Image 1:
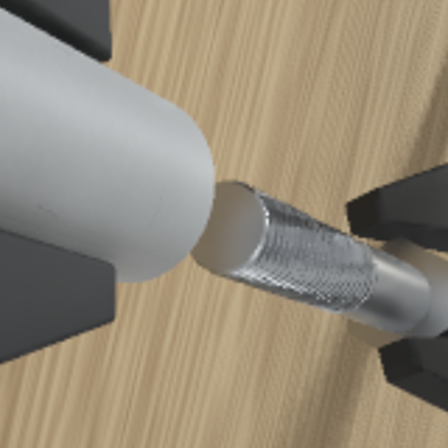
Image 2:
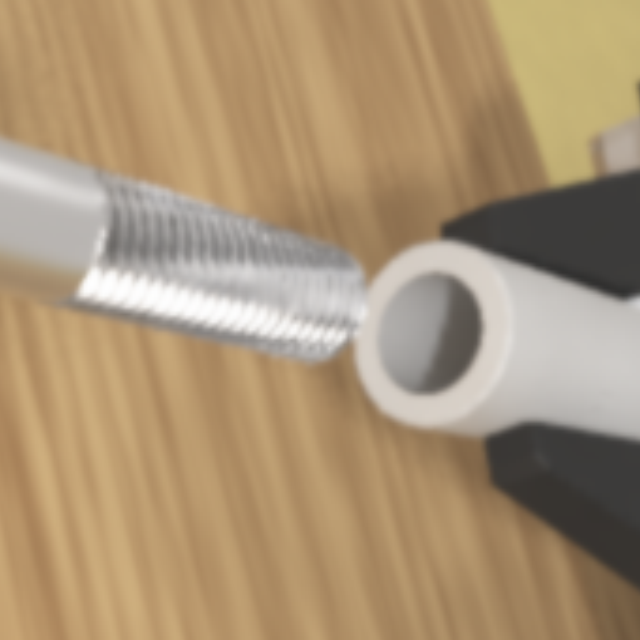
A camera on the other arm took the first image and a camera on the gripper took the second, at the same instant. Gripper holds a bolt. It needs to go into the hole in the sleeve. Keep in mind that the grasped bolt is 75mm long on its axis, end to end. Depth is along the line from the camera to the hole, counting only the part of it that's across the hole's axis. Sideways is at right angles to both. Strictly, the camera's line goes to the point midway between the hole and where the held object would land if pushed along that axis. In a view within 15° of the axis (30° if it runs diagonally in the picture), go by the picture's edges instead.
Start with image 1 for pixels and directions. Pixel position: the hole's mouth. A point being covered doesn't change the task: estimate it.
[134, 191]
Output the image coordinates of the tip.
[224, 226]
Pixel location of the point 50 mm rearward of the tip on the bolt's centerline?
[364, 284]
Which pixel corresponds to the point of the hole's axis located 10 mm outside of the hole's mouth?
[178, 208]
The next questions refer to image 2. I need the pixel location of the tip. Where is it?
[320, 304]
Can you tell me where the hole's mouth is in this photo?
[429, 334]
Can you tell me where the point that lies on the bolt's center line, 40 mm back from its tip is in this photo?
[46, 229]
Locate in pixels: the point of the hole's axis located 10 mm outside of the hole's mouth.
[380, 321]
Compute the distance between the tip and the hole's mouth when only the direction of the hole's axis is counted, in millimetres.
21.6 mm
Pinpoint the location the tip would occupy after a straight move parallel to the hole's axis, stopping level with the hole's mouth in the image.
[429, 333]
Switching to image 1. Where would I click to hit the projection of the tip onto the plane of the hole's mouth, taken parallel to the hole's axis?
[135, 190]
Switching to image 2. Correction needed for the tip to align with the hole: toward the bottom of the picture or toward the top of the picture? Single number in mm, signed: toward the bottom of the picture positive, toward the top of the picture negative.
0.1
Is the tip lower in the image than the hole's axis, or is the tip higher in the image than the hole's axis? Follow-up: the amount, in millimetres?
Higher, 0.1 mm
